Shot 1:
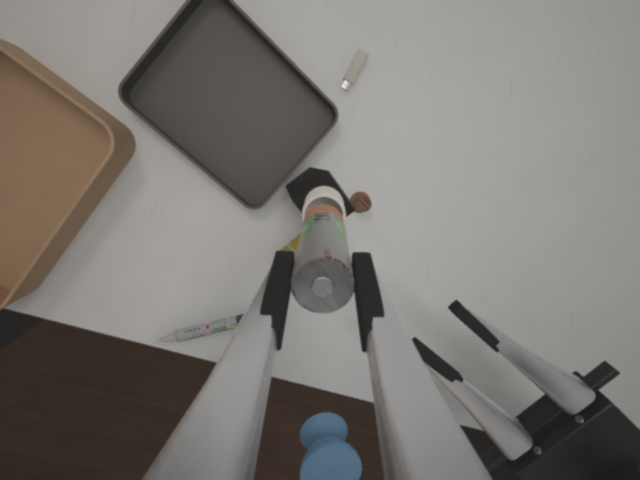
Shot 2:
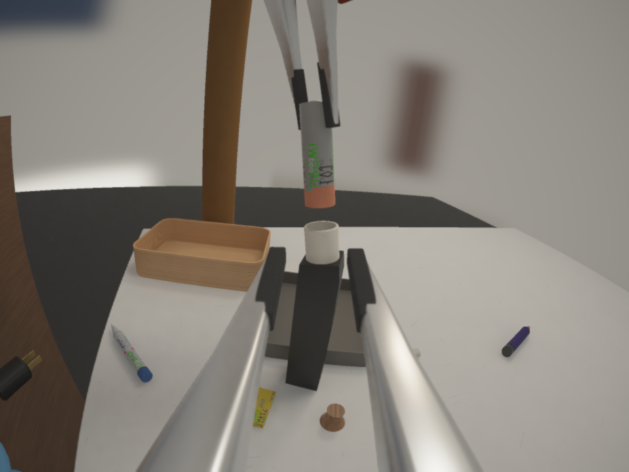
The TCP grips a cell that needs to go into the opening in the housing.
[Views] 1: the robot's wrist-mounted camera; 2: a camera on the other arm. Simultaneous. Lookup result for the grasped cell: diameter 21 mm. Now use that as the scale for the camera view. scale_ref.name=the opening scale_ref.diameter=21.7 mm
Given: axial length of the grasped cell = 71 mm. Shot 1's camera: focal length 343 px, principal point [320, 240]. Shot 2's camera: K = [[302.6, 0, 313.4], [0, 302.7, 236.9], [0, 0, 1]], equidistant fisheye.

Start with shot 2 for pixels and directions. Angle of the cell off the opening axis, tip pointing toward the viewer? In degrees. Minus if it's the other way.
0
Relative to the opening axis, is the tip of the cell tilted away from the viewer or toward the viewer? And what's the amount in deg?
0 degrees
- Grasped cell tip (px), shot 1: [323, 224]
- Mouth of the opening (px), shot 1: [323, 216]
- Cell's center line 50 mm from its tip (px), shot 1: [323, 262]
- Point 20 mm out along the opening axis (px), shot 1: [323, 226]
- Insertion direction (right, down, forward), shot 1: [0.02, -0.33, 0.94]
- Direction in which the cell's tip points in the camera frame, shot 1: [0.02, -0.33, 0.94]
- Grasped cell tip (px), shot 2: [320, 204]
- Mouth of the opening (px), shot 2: [321, 225]
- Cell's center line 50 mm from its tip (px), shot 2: [316, 132]
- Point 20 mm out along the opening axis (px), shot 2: [319, 198]
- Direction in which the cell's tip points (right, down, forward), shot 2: [0.05, 0.94, 0.33]
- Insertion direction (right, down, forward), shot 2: [0.05, 0.94, 0.33]
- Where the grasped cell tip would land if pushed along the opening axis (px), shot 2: [321, 225]
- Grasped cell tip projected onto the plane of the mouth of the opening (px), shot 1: [323, 216]
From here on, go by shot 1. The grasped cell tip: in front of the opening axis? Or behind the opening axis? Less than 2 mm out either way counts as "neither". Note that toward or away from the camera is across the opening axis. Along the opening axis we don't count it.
neither
